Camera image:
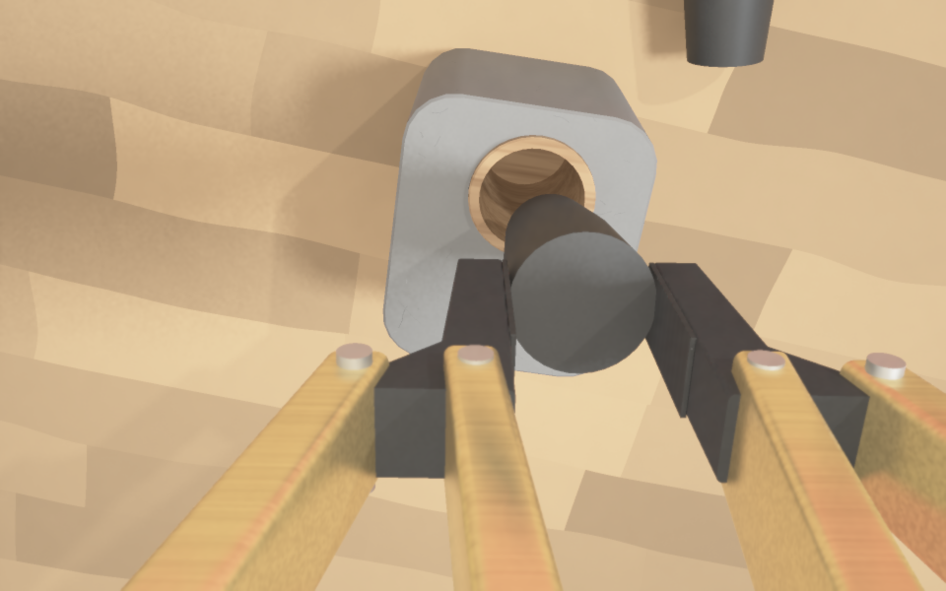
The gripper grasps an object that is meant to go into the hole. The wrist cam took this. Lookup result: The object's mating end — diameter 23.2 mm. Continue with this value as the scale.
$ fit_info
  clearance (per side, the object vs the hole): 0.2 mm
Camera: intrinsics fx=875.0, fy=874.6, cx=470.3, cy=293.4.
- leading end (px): [549, 237]
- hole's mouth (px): [531, 199]
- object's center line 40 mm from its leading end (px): [577, 294]
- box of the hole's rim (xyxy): [479, 148, 584, 248]
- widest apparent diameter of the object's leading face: 89 px
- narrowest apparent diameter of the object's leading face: 84 px
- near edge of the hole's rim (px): [524, 149]
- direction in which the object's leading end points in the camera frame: [-0.03, -0.30, 0.95]
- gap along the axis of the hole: 10.1 mm
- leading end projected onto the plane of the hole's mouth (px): [546, 220]
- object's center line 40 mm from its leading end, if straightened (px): [562, 324]
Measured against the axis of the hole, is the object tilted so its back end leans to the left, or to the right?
right
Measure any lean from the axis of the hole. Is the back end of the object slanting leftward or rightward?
It slants rightward.
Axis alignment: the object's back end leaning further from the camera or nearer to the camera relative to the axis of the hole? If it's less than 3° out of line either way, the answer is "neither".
nearer
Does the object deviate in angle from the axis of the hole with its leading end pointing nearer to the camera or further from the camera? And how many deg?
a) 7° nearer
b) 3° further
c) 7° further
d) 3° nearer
c
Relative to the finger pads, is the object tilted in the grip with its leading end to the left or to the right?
left
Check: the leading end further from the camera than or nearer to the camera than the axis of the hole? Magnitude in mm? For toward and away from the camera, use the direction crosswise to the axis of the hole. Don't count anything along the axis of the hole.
further, 5.3 mm
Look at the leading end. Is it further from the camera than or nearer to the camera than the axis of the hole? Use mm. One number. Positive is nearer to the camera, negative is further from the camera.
-5.3
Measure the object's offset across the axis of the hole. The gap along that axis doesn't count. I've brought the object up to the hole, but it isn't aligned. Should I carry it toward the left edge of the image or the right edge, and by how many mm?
The left edge, 2.6 mm
